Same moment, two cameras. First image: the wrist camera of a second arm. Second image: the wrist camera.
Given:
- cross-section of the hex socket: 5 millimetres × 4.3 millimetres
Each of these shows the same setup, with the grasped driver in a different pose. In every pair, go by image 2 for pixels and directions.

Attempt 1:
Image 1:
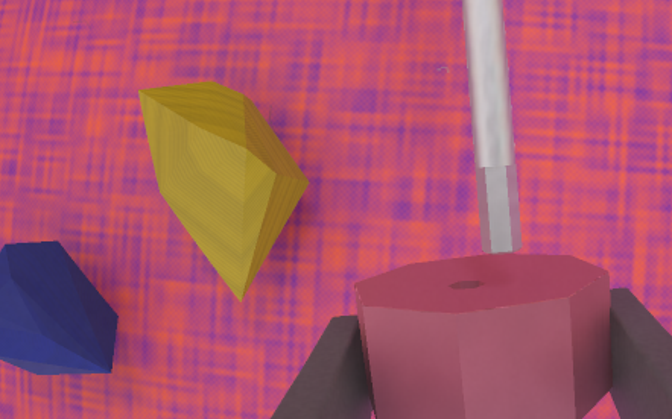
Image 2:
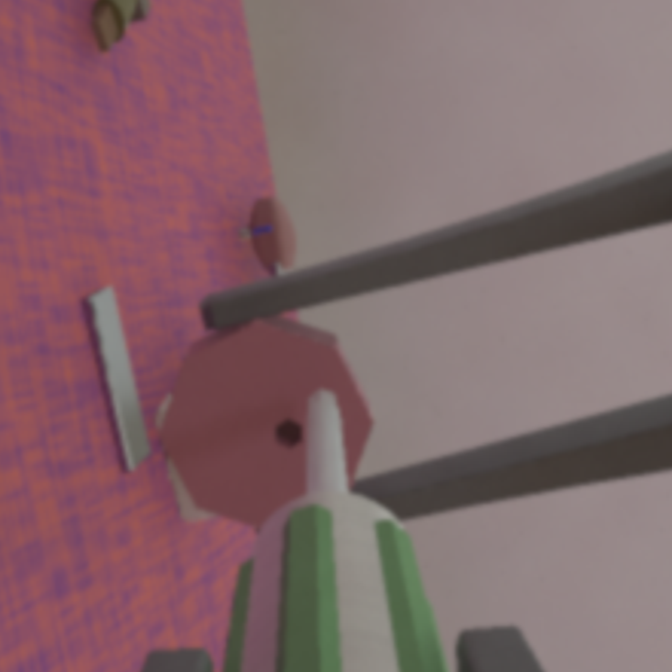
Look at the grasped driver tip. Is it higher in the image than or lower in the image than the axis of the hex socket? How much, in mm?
6 mm higher
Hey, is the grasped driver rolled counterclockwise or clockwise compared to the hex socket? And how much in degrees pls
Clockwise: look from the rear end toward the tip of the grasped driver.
5.9° counterclockwise
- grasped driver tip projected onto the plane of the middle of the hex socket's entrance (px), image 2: [322, 397]

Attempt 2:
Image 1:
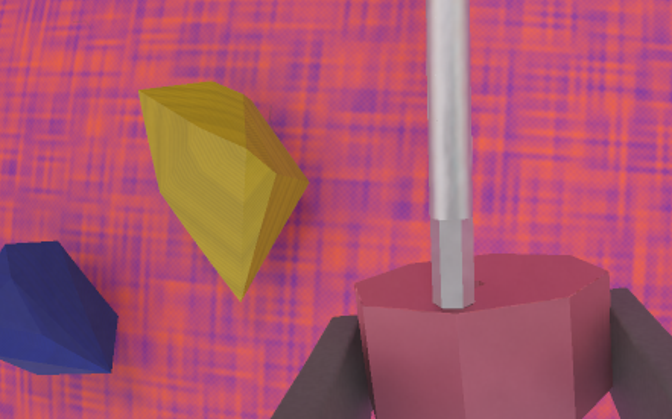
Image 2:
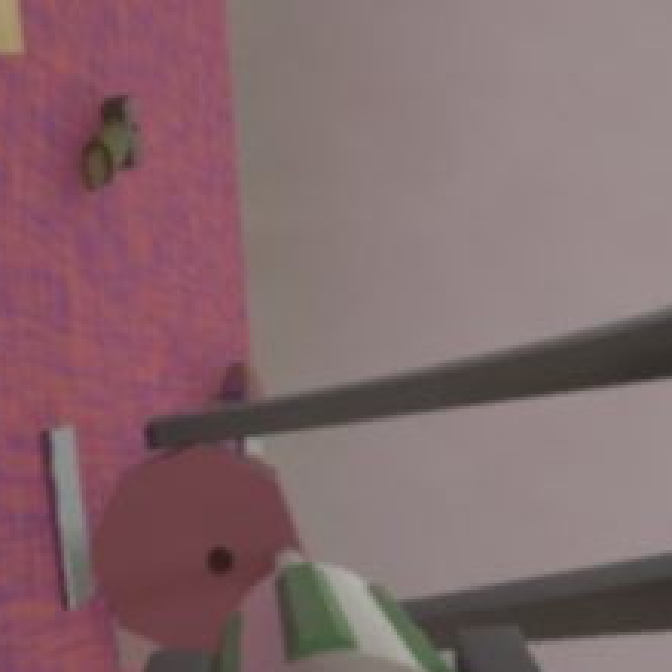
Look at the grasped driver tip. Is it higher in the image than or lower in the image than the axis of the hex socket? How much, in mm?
0 mm
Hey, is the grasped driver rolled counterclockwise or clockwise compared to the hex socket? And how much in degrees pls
5.7° counterclockwise
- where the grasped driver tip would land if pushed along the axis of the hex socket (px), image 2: [288, 561]

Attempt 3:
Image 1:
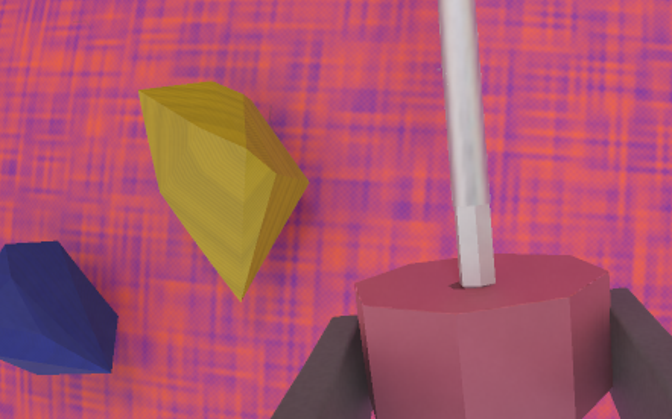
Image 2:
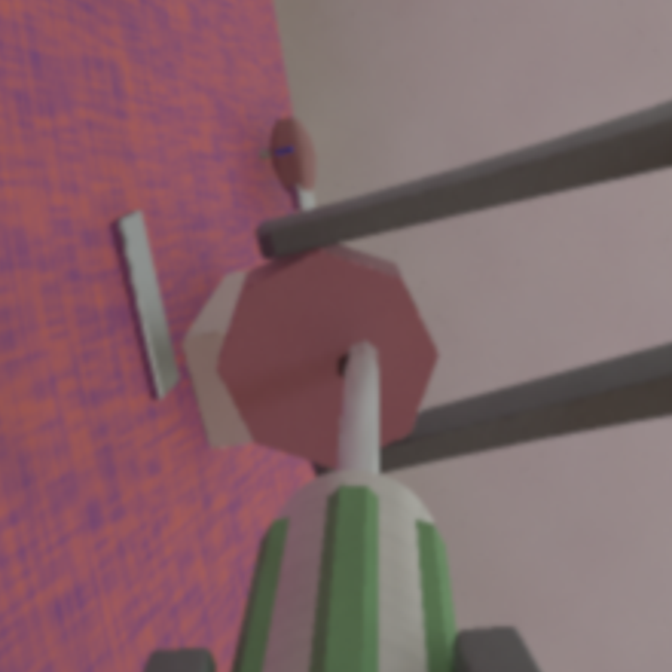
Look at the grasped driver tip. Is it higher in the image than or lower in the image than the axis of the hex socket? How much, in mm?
2 mm higher
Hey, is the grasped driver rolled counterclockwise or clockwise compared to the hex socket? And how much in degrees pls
11.6° clockwise
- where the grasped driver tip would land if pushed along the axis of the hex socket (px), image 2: [362, 354]

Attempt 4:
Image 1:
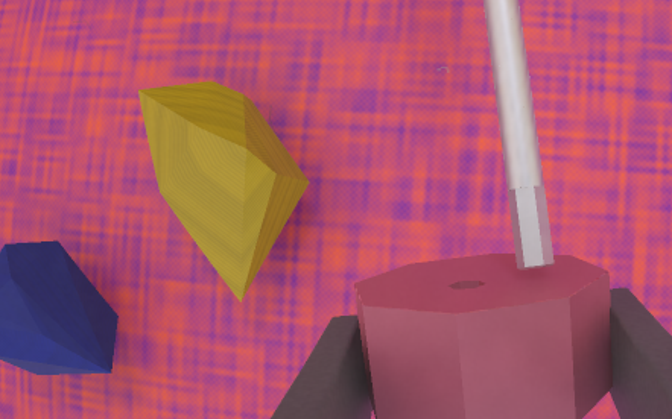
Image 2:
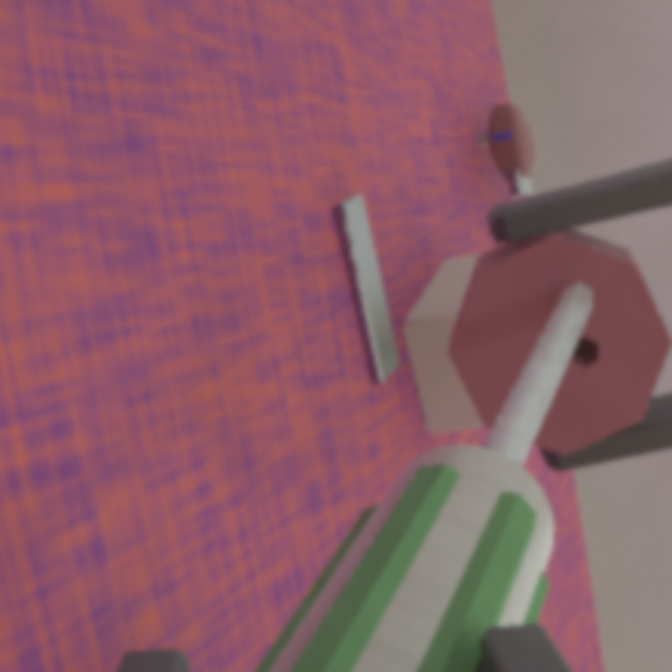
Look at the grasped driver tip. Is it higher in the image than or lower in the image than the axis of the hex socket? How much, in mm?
9 mm higher
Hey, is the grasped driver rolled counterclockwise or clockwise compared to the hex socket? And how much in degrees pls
0.4° clockwise
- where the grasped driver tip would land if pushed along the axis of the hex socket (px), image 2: [578, 294]

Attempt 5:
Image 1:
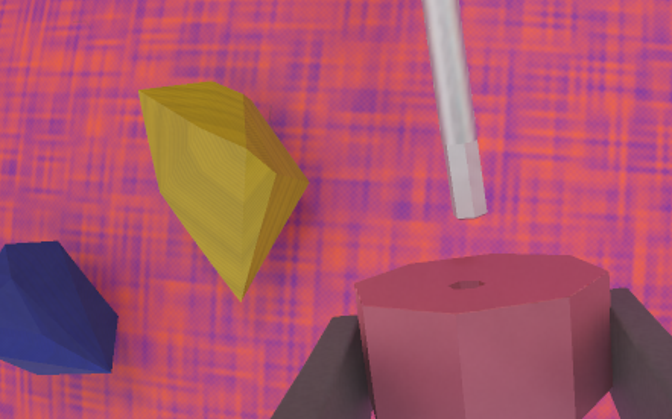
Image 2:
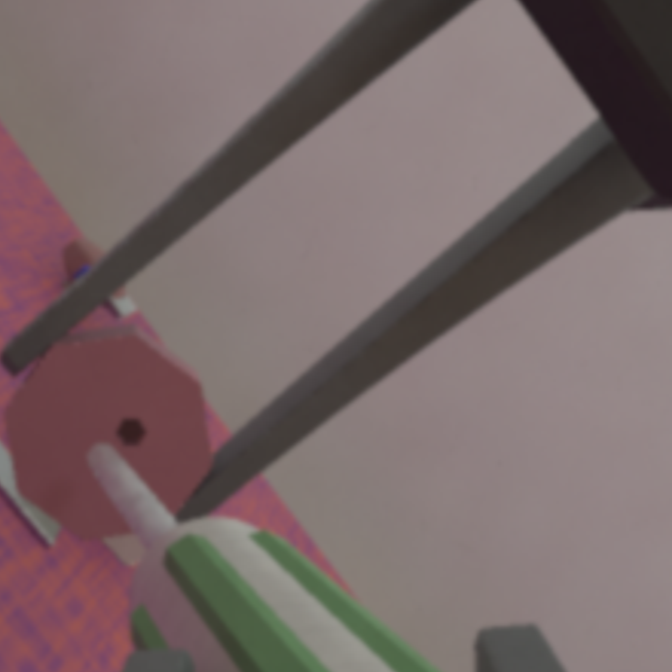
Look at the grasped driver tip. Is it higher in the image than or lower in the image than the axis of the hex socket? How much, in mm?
2 mm lower
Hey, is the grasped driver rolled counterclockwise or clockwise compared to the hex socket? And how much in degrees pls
7.6° clockwise
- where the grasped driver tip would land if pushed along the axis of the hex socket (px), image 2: [101, 447]

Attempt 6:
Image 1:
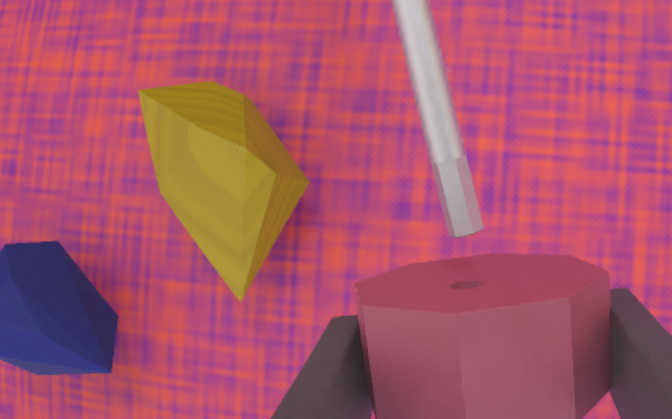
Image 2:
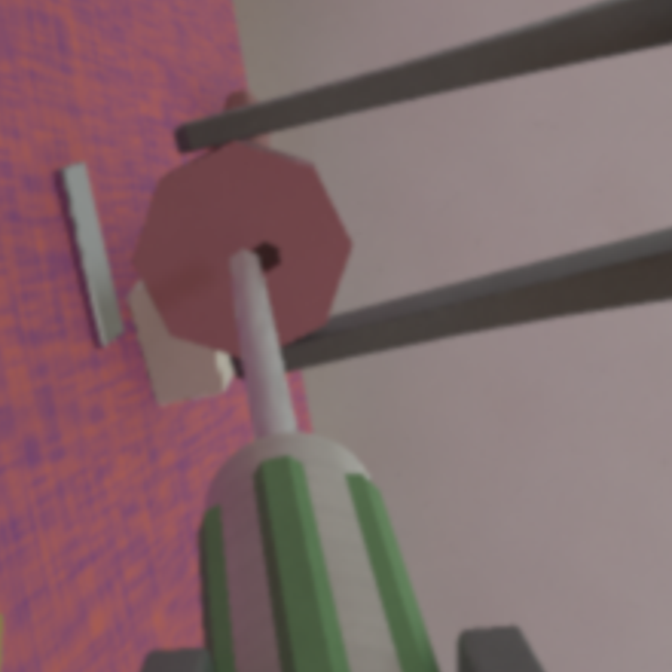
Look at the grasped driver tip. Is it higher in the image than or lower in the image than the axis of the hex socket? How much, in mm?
0 mm
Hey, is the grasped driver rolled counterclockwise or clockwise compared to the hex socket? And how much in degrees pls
1.0° counterclockwise
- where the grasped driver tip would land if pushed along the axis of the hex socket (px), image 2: [244, 258]
